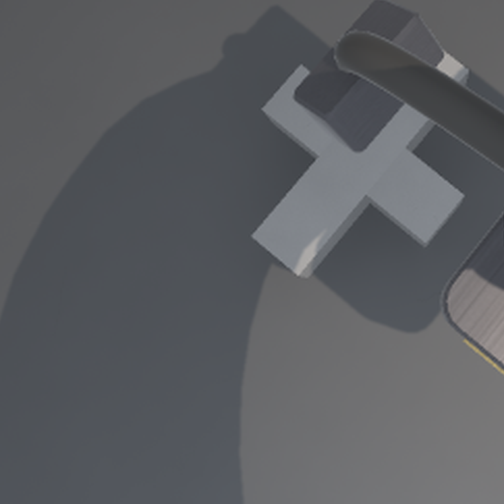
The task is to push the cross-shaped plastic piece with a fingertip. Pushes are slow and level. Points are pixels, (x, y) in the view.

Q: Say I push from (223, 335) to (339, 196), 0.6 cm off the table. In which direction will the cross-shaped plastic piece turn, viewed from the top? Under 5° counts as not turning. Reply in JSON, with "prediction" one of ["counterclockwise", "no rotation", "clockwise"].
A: {"prediction": "no rotation"}
